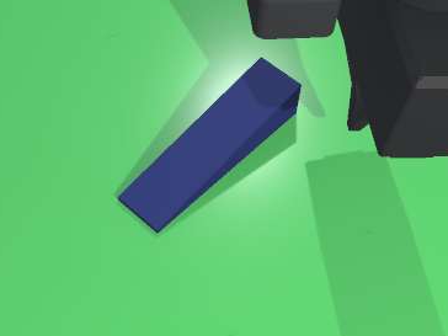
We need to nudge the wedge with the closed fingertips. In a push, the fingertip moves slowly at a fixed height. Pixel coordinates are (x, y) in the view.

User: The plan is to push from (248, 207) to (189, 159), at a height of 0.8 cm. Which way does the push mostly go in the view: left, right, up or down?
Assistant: left

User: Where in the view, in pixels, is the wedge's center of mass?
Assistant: (229, 130)

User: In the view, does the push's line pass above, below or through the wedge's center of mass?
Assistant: Below it

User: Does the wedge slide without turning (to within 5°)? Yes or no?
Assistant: No
